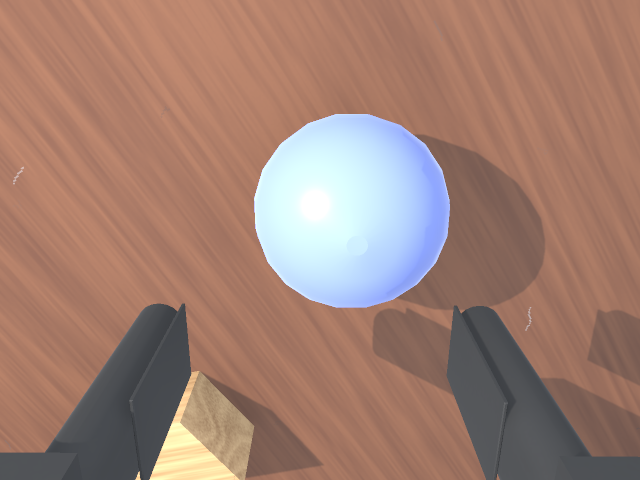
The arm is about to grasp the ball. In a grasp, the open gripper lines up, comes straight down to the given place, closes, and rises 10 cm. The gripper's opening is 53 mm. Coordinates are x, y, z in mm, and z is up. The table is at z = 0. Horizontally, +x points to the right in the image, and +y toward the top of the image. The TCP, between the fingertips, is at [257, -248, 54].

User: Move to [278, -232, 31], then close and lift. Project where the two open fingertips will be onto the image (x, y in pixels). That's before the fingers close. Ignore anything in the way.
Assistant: [295, 227] and [522, 228]

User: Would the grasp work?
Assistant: No.

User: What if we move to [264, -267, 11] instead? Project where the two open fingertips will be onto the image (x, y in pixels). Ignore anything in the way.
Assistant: [251, 320] and [433, 321]

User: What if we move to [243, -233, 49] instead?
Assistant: [119, 260] and [382, 261]
